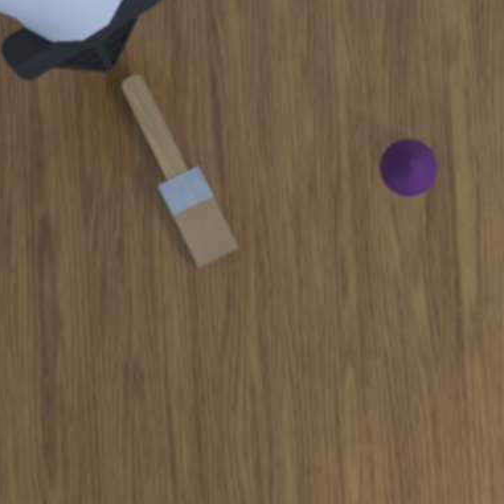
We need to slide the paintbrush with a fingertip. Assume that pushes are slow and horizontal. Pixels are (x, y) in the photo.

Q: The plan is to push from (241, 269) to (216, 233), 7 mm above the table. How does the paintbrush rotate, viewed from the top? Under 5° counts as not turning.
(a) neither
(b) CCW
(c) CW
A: a

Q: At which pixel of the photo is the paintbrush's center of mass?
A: (179, 179)

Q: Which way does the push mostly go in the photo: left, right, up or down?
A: up
